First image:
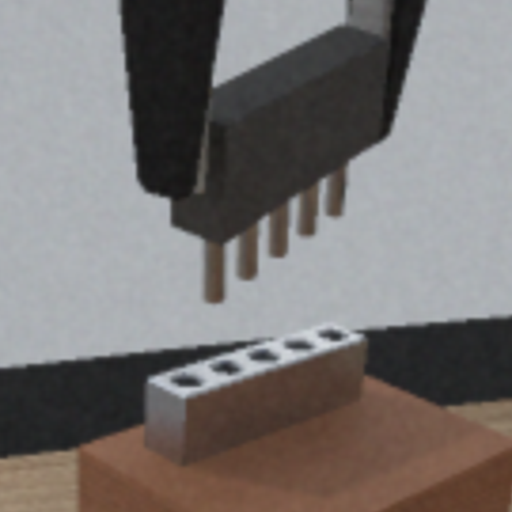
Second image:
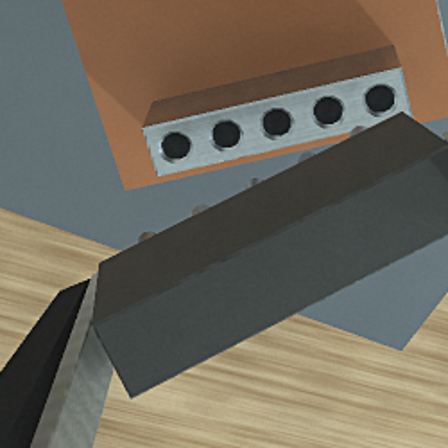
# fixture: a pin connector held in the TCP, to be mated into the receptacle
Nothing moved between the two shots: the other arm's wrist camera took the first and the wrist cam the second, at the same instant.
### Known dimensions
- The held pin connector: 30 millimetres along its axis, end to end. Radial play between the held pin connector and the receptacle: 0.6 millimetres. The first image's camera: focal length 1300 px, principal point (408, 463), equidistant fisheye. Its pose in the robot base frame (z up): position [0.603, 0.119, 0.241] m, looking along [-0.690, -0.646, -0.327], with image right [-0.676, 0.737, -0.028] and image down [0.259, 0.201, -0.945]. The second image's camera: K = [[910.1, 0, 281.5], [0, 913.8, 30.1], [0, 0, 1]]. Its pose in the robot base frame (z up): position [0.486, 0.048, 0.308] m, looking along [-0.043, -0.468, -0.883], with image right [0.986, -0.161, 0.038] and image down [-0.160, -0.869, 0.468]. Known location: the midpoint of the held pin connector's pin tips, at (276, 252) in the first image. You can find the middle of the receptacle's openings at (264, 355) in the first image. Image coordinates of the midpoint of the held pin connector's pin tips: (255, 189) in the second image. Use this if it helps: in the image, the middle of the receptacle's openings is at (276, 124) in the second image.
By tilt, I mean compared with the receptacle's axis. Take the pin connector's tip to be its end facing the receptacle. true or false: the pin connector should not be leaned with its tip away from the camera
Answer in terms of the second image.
true
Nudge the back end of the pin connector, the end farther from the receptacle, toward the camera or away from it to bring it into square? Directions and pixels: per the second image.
Away from it
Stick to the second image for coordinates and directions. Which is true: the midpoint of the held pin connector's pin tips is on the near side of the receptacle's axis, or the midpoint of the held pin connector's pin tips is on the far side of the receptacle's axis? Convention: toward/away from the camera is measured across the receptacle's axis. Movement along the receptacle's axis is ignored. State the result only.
far side
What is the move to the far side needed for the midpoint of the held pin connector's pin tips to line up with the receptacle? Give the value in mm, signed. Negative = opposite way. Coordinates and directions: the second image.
-3.2
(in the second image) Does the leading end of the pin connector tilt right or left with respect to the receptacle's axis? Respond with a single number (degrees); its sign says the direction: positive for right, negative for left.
-9
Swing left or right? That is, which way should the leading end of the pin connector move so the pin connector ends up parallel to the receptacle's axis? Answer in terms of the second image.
right
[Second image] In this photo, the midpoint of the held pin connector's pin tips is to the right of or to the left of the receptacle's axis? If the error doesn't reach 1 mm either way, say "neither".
left
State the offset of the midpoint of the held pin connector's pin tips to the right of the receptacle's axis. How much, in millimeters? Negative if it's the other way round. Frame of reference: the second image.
-2.4
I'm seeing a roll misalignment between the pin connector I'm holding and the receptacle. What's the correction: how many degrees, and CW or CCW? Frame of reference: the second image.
10° CW
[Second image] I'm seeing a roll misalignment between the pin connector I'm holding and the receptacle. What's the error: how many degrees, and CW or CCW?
10° CCW
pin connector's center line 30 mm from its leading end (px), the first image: (288, 72)
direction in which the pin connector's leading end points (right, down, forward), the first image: [-0.11, 0.76, 0.64]
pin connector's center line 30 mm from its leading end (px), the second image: (291, 269)
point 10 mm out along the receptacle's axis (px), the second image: (275, 151)
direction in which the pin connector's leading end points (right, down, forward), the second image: [-0.15, -0.11, 0.98]
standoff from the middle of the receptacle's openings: 15.4 mm
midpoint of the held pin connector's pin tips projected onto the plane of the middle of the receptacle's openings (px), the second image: (259, 142)
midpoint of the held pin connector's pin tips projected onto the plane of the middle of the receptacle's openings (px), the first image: (268, 346)
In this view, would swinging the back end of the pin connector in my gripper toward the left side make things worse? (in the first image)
Yes
